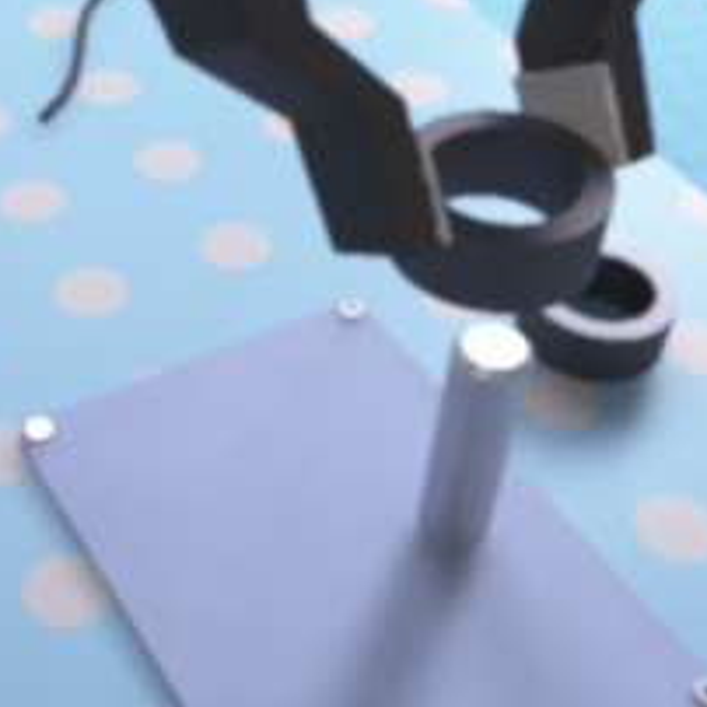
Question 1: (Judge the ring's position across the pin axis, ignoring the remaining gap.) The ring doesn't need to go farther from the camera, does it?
Yes, it does.
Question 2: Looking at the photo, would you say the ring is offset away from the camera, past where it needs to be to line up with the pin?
No
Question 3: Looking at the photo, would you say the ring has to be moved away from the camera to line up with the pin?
Yes
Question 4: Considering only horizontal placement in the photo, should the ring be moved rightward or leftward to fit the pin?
It should be moved rightward.
